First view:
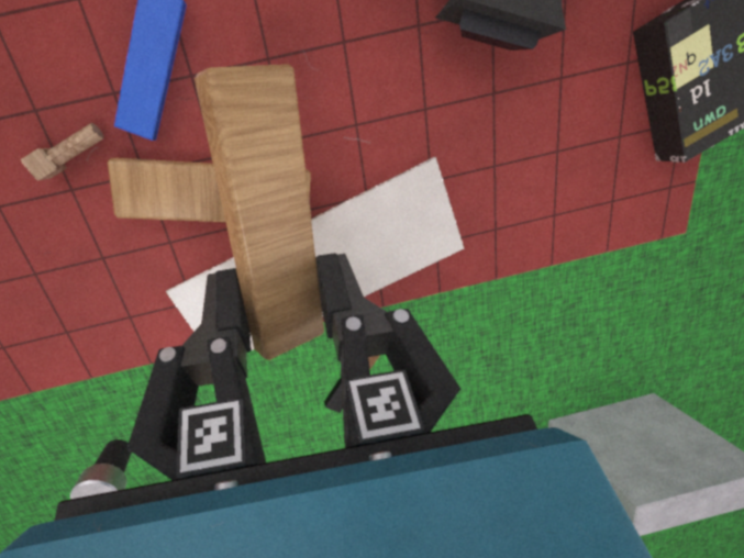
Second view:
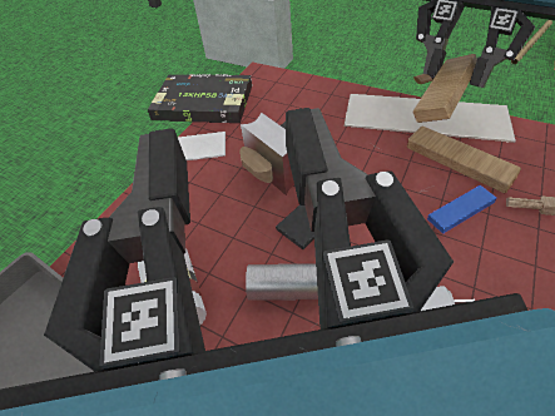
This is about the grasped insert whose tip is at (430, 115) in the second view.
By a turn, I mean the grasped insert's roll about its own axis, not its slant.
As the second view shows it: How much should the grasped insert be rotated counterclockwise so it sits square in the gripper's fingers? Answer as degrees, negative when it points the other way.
-28

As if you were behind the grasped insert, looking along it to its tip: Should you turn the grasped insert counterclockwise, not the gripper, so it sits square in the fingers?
Yes

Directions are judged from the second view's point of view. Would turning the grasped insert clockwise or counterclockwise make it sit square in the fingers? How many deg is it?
28 degrees clockwise
